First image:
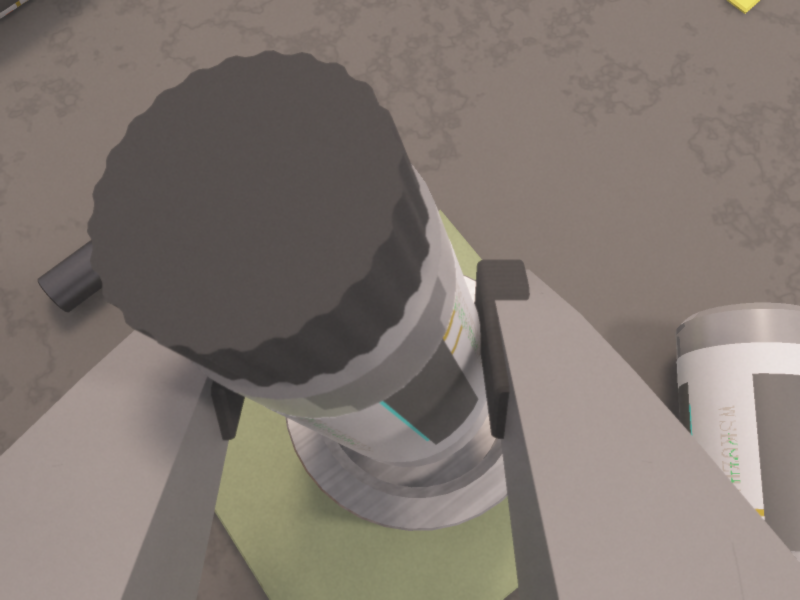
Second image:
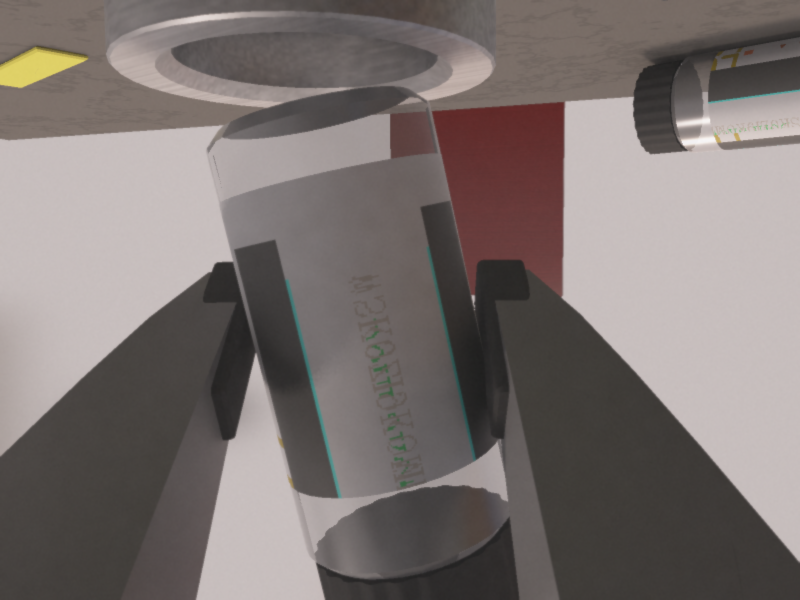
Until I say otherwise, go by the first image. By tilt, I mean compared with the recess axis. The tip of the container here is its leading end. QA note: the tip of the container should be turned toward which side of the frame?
Left
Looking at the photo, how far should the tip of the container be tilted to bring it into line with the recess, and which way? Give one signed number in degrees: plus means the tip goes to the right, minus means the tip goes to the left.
-12°
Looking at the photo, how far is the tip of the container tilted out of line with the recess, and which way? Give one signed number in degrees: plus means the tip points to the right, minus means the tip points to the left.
12°
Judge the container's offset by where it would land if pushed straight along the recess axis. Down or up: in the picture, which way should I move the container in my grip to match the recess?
down
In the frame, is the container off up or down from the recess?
up
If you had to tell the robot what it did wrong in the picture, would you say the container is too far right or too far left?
I'd say it's too far left.
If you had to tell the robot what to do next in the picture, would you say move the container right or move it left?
I'd say move it right.
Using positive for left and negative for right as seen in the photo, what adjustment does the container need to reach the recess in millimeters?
-0.9 mm
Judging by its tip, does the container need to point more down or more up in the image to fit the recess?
up
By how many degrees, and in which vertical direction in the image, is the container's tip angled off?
2° down
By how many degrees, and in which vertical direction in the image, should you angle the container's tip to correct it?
2° up
